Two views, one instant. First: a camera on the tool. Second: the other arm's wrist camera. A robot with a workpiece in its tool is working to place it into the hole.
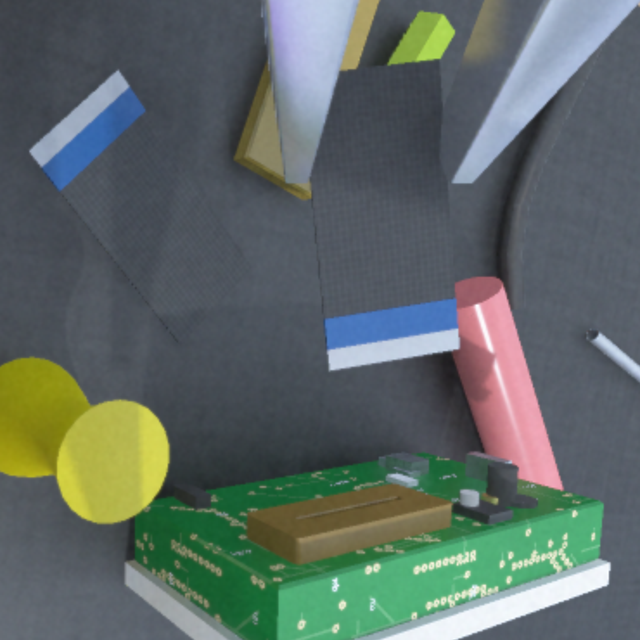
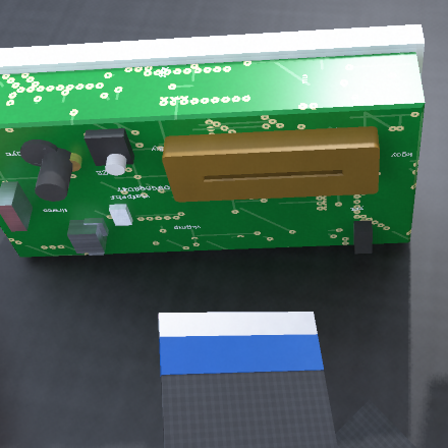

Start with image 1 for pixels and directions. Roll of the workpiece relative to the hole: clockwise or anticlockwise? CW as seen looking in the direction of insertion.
Clockwise
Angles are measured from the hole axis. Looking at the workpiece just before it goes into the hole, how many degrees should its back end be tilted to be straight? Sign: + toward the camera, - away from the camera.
-4°
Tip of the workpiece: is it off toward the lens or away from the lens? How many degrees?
Away from the lens, 4°
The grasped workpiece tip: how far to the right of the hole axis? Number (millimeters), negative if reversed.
6.7
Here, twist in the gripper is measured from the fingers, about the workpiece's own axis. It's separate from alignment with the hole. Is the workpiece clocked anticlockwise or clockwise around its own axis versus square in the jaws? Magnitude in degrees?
8° anticlockwise
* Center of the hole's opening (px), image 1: x=351, y=507
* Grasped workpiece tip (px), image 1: x=394, y=359
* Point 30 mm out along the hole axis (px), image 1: x=358, y=360
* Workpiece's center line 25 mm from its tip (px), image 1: x=383, y=230
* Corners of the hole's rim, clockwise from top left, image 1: x=296, y=517, x=397, y=496, x=402, y=498, x=301, y=520
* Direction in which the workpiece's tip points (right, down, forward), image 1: [0.14, 0.98, 0.17]
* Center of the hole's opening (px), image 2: x=272, y=175
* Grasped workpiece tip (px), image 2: x=237, y=313
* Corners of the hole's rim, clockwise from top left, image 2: x=203, y=176, x=342, y=170, x=342, y=174, x=204, y=180
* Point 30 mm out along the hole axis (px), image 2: x=272, y=320
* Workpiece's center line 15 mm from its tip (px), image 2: x=248, y=405
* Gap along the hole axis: 30.4 mm
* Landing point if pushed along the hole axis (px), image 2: x=242, y=165
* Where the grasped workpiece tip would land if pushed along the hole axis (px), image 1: x=386, y=509
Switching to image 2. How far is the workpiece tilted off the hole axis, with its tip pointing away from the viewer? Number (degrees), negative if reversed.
-2
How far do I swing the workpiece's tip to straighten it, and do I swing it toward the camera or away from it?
2°, away from the camera
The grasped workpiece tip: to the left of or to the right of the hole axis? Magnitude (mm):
5.9 mm left
